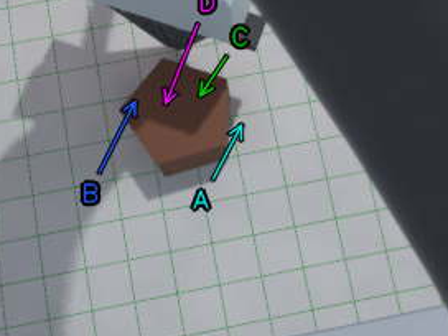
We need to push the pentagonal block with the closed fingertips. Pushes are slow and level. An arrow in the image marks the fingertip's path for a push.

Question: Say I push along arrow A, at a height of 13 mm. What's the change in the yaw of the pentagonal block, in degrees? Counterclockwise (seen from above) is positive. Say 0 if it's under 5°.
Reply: 35
